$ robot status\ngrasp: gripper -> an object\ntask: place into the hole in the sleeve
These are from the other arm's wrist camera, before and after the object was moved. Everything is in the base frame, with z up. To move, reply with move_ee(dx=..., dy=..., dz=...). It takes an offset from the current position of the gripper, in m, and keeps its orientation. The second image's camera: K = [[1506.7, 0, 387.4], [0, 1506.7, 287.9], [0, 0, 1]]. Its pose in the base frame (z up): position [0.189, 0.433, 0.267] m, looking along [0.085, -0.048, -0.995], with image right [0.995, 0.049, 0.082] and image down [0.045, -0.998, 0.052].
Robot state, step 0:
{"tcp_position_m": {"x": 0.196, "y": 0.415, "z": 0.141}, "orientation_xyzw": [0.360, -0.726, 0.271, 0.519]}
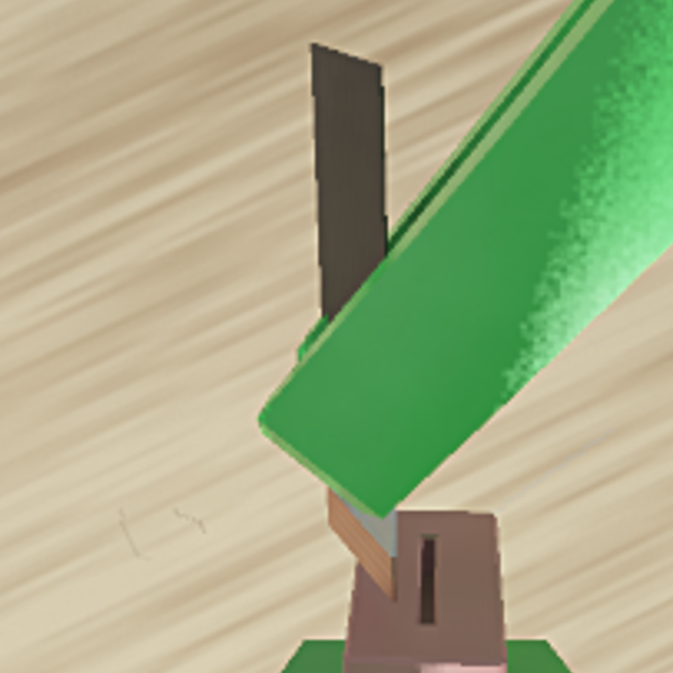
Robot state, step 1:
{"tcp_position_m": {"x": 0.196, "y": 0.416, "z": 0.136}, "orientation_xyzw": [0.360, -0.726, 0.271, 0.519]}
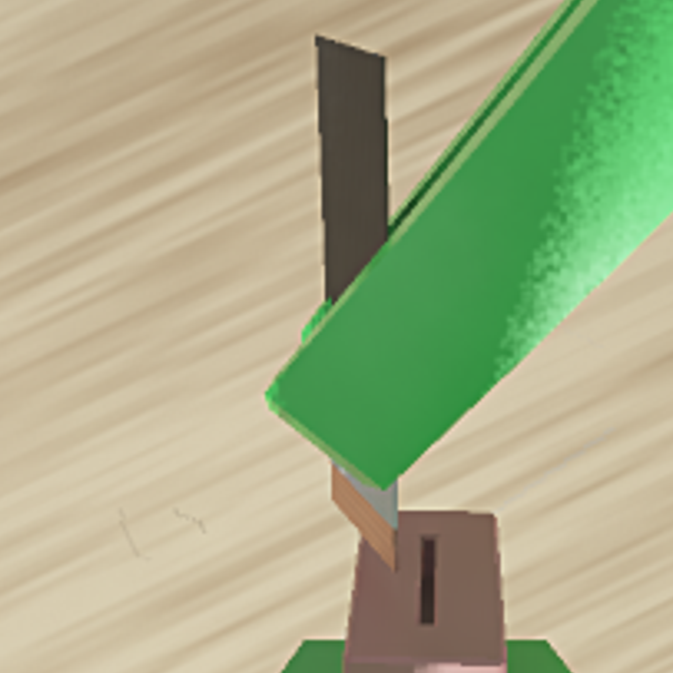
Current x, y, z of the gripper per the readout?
{"x": 0.196, "y": 0.416, "z": 0.136}
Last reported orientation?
[0.360, -0.726, 0.271, 0.519]
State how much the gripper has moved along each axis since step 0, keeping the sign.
{"x": 0.000, "y": 0.001, "z": -0.005}
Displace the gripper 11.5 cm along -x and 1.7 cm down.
move_ee(dx=-0.115, dy=0.000, dz=-0.017)
